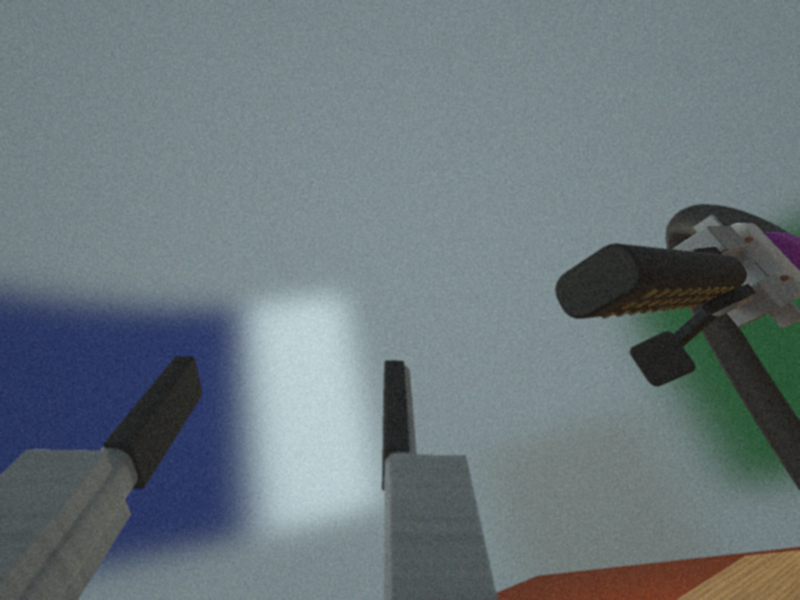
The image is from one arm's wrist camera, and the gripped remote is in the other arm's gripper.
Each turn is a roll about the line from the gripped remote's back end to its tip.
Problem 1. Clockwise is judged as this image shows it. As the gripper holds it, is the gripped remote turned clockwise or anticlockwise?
Clockwise
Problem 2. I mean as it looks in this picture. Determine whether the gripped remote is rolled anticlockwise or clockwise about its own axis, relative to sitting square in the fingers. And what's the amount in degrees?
3° clockwise
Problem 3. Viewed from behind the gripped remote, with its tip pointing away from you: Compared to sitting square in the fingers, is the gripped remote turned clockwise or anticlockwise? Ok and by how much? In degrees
3° anticlockwise
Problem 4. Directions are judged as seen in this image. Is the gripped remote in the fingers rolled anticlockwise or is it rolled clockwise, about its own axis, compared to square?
Clockwise
